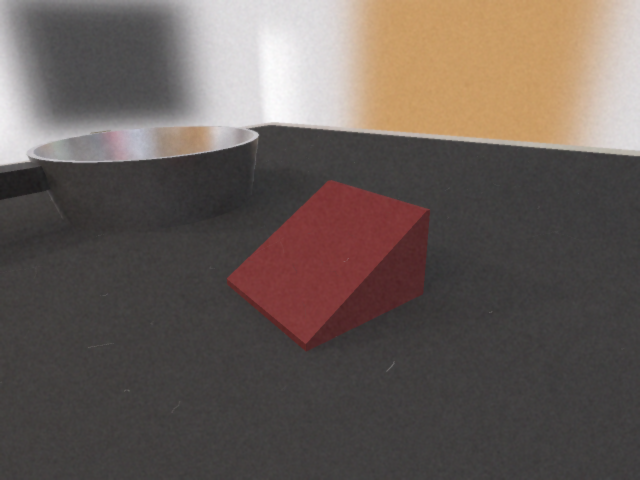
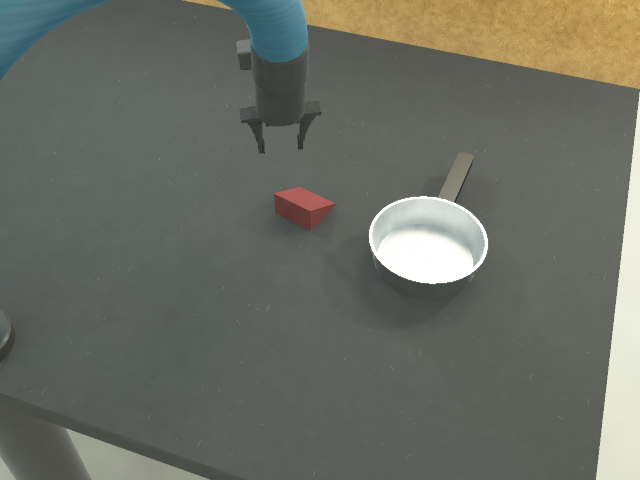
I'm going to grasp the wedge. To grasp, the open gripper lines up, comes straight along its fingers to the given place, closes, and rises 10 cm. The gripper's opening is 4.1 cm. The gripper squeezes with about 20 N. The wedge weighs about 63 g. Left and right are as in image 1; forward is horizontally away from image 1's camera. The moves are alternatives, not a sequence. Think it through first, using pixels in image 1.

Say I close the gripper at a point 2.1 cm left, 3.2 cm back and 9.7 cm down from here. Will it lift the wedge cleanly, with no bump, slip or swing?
Open fingertips: (287, 300) and (411, 308)
Their height above the table: 1.4 cm
Way in: clear.
Between the pads: nothing. They close 0.2 cm to the side of it.
Answer: No.

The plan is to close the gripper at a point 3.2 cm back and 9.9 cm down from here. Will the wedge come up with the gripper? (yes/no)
Open fingertips: (349, 303) and (476, 312)
Their height above the table: 1.2 cm
Way in: a finger hits the wedge at (349, 292).
Answer: no
